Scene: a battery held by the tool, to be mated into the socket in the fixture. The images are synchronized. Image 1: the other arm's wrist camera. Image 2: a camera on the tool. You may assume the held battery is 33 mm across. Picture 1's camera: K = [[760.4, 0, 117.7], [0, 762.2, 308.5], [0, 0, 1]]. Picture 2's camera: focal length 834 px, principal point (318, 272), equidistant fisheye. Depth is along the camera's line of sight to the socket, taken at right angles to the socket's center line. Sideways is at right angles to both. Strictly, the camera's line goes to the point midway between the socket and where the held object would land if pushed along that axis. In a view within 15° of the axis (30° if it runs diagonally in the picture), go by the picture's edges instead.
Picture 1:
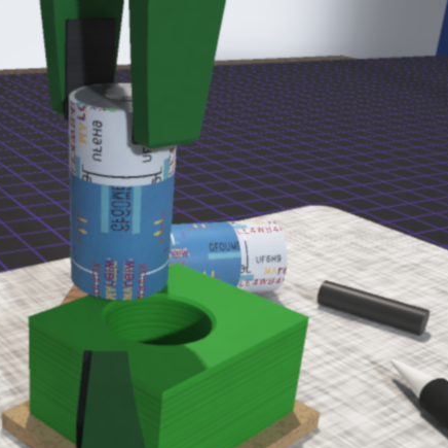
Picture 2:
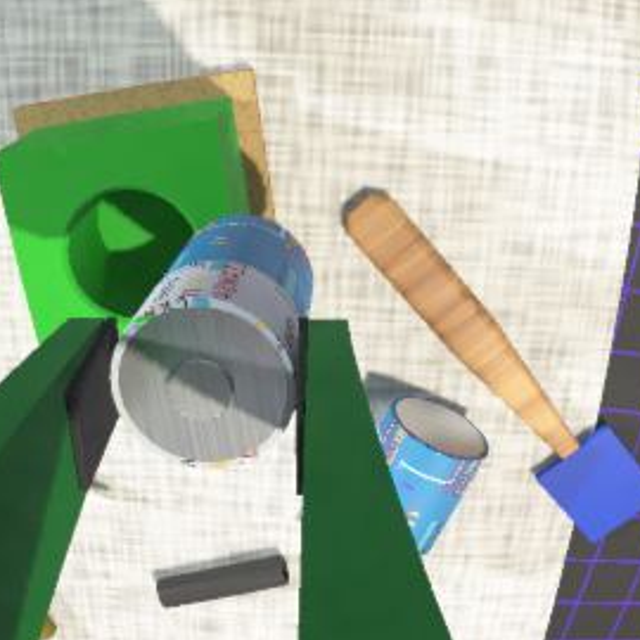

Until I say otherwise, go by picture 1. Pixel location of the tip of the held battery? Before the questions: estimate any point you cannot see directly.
(119, 277)
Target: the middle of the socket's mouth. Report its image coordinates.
(158, 317)
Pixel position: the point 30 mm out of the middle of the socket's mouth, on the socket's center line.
(165, 226)
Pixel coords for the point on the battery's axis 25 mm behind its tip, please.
(121, 208)
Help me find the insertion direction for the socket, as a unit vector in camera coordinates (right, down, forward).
[-0.04, 0.90, 0.44]
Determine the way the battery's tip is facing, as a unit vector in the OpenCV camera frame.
[-0.02, 0.87, 0.50]
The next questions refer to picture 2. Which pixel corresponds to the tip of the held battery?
(245, 281)
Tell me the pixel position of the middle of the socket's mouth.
(132, 257)
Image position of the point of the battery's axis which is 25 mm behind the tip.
(230, 316)
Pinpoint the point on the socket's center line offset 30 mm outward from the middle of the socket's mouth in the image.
(102, 304)
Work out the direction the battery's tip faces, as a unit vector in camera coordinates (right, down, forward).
[0.04, -0.29, 0.96]
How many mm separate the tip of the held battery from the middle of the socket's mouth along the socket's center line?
1.9 mm
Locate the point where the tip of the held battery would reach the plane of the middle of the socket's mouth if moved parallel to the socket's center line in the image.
(245, 278)
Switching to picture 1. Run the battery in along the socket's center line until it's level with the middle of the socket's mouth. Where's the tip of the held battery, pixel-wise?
(119, 282)
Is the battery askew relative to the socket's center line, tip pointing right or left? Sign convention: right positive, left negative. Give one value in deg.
+1
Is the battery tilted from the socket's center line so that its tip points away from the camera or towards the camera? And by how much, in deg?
4° away
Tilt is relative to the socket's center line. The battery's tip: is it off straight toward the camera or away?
Away, by 4°.
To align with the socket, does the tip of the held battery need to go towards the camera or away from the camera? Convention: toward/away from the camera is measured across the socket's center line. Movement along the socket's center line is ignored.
towards
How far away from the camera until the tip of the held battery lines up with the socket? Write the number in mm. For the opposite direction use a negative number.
-24.9
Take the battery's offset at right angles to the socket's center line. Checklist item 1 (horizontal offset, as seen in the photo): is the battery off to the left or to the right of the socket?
Left
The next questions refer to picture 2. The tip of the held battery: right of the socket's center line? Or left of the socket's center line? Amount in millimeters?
27.5 mm right
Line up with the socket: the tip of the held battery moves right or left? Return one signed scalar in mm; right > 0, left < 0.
-27.5
